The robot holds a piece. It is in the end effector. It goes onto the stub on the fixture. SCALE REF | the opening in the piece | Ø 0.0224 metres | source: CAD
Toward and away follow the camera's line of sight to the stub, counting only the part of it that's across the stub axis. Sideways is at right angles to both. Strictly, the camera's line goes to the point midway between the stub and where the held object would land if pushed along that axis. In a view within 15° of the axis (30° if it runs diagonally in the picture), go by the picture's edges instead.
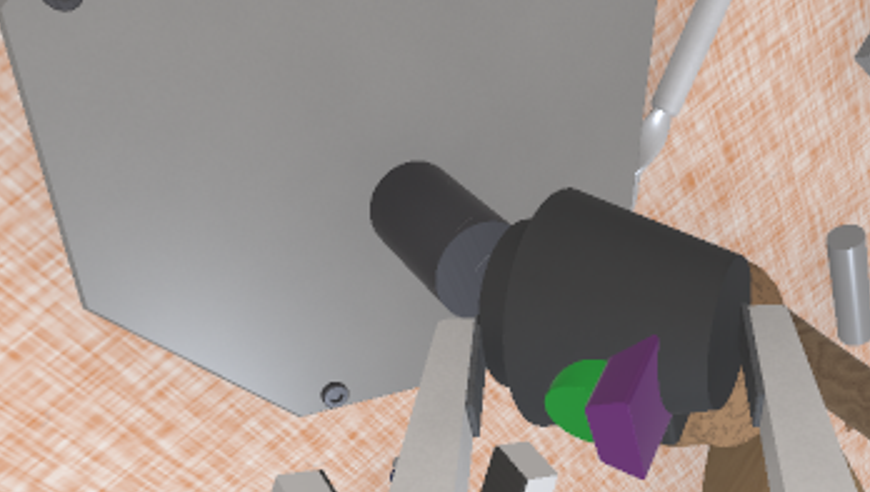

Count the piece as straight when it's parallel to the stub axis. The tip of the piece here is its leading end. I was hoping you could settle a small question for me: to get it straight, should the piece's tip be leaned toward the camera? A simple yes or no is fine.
No

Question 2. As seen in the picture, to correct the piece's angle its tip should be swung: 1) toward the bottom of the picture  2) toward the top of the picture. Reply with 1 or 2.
2

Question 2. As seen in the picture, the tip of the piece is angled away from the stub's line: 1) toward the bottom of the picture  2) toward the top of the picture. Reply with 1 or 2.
1

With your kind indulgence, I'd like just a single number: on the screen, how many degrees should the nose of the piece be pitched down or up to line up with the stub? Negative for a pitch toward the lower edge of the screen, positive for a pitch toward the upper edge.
+30°

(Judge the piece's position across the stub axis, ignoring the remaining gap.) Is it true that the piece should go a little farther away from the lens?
No

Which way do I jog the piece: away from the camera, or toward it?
toward

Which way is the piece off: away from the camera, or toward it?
away
